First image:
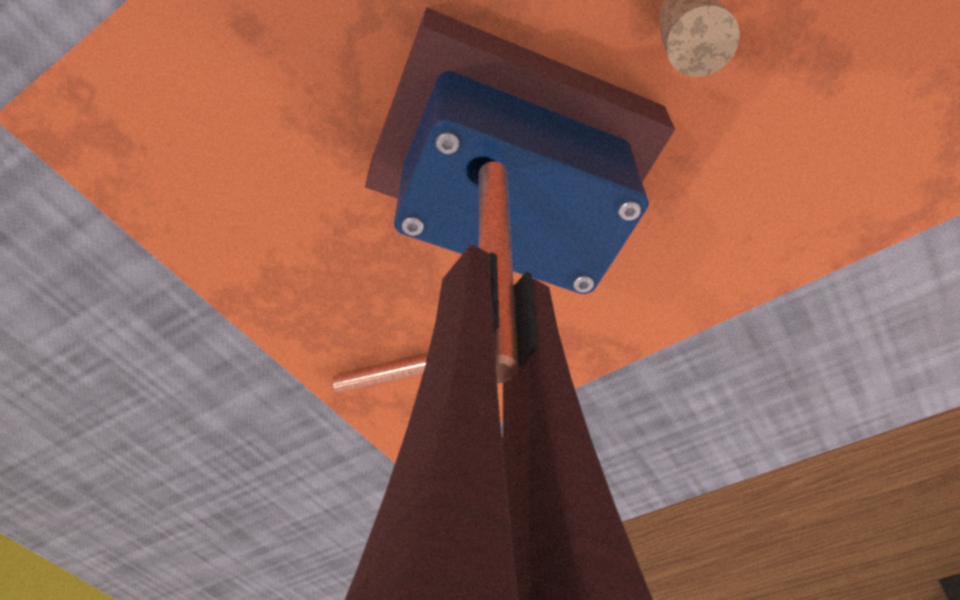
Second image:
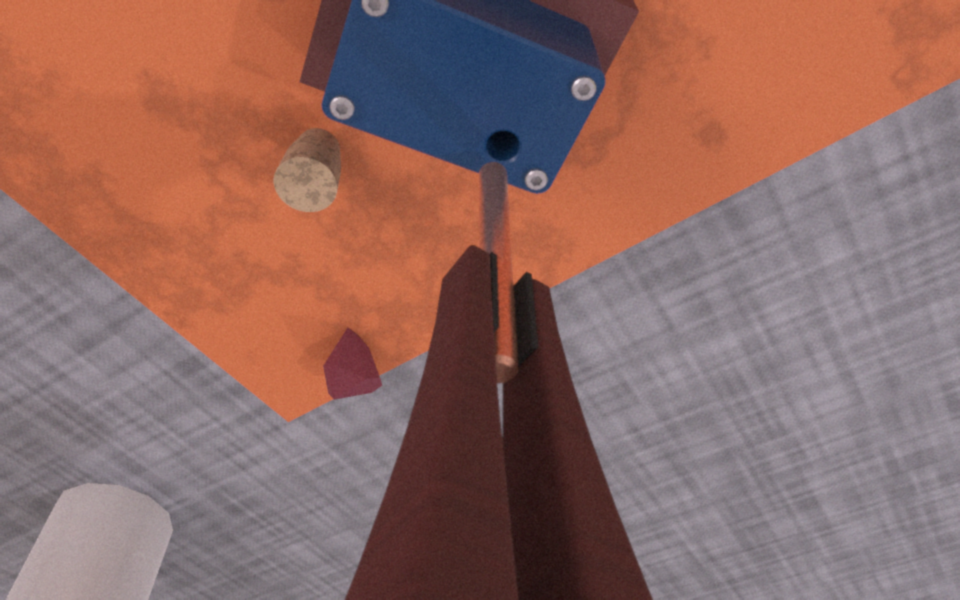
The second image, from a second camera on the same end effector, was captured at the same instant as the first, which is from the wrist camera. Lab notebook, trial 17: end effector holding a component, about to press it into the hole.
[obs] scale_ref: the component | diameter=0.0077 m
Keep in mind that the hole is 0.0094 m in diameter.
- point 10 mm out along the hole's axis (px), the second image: (503, 164)
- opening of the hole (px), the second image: (502, 147)
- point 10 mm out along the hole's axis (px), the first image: (482, 190)
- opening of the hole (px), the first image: (482, 172)
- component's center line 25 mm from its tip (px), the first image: (494, 222)
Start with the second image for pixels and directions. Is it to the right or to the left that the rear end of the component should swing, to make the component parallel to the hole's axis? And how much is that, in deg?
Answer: 0°
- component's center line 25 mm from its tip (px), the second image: (494, 222)
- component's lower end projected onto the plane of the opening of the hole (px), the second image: (492, 159)
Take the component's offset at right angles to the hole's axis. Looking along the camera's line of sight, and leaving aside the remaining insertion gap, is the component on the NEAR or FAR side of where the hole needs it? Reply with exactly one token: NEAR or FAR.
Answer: FAR
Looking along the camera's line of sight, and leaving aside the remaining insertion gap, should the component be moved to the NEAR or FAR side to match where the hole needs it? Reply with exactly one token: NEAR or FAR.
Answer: NEAR
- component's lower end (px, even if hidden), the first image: (493, 172)
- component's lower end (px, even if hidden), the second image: (493, 172)
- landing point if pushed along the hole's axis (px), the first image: (492, 159)
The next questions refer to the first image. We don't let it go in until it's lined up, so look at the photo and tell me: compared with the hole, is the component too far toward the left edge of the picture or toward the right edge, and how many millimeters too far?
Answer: Toward the right edge, 2.9 mm
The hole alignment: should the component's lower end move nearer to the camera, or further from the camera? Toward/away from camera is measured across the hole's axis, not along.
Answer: further
